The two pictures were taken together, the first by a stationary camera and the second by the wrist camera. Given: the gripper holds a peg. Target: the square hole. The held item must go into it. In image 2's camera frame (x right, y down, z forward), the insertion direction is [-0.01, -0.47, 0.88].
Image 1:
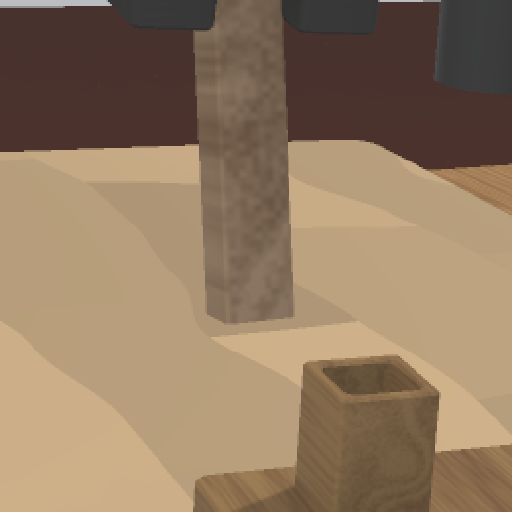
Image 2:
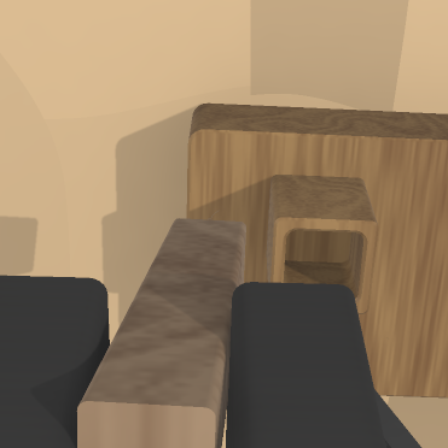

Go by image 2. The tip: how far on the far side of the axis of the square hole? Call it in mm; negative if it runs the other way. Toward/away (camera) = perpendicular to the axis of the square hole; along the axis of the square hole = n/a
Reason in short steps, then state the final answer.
Image 2: tip at (208, 255), square hole at (322, 268)
Image 1: tip at (250, 315), square hole at (371, 376)
Let g be the gap along the axis, d the offset away from image 2's camera, and s the offset to the right in image 2
s ≈ -15.7 mm
In image 2 it looks -4.3 mm out along the axis: 0.42 g + 0.9 d + 0.12 s = -4.3
In image 1 it looks 6.7 mm out along the axis: 0.94 g - 0.3 d + 0.18 s = 6.7
Solving: g = 8.1 mm, d = -6.5 mm
Answer: -6.5

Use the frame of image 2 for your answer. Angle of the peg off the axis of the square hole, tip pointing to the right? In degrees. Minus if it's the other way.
1

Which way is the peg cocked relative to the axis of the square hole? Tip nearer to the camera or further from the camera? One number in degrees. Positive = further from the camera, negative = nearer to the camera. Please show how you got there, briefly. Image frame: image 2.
If it were straight, the peg would be seen about 24° from end-on
It's seen about 14° from end-on
Its back end leans 24 - 14 = 10° nearer to the camera, so its tip points further from the camera
Answer: 10
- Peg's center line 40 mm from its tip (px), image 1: (237, 16)
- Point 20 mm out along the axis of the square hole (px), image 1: (382, 235)
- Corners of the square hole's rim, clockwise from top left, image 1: (318, 364), (391, 359), (424, 387), (349, 394)
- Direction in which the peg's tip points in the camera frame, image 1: [0.04, 1.00, 0.07]
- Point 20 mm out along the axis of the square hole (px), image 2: (334, 334)
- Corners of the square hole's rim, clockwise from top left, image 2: (287, 230), (365, 234), (357, 303), (282, 301)
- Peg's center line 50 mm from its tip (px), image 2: (168, 389)
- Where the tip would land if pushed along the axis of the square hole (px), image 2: (210, 232)
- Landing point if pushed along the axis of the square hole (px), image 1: (246, 372)

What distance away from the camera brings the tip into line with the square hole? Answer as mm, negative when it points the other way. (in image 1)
1.8

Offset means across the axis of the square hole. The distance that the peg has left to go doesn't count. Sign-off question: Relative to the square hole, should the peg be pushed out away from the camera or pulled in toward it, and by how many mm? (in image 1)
Out away from the camera, 1.8 mm
